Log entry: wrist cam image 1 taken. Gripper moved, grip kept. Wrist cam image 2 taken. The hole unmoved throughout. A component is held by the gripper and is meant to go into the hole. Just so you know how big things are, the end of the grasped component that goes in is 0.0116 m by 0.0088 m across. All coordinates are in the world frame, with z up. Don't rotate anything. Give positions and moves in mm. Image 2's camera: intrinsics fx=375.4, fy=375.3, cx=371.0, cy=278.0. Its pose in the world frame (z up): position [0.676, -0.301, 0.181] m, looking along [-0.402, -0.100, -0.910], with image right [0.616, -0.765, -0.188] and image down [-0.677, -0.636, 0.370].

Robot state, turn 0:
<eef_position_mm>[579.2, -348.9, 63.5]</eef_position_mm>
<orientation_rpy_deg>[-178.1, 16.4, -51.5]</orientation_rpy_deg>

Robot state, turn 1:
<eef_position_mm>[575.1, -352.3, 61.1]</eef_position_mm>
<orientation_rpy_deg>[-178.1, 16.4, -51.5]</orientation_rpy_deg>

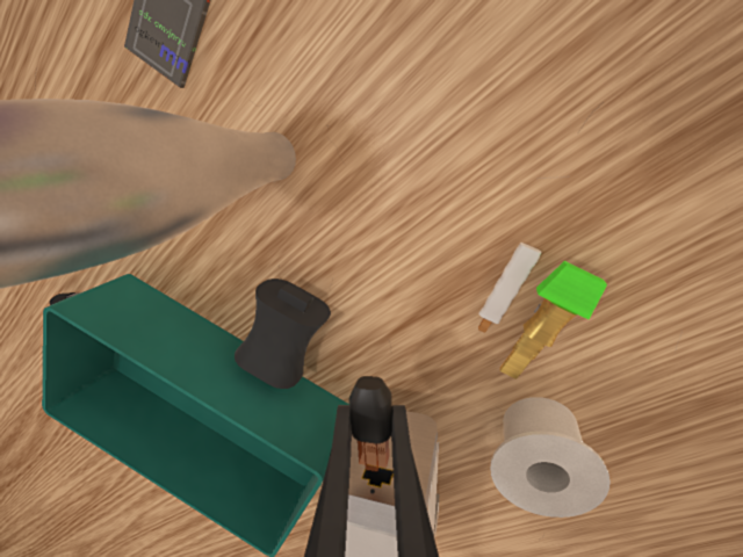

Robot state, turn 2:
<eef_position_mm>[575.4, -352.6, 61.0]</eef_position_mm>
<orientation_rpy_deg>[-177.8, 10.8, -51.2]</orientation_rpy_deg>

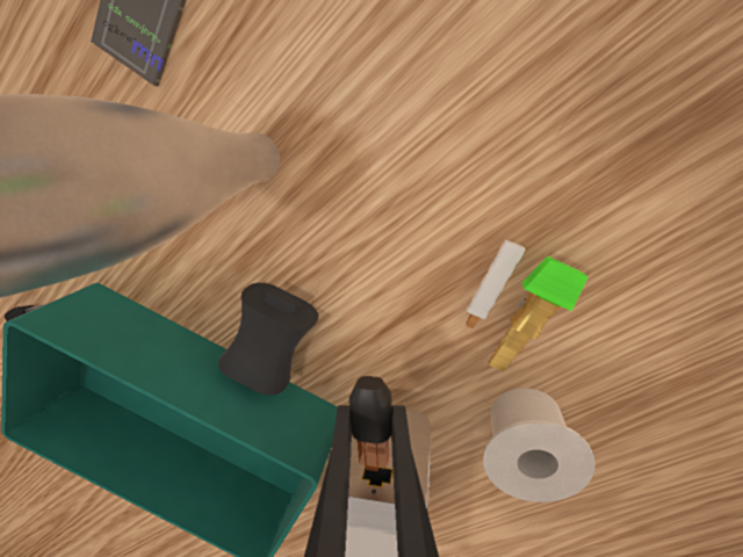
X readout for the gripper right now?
575.4 mm
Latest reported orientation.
[-177.8, 10.8, -51.2]
